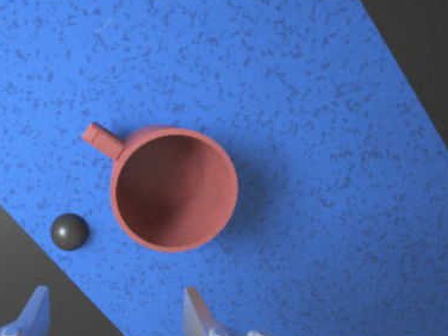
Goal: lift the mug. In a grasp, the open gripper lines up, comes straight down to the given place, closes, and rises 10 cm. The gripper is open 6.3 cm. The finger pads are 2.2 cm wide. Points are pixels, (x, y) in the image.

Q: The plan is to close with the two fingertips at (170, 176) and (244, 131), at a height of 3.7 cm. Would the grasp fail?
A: No
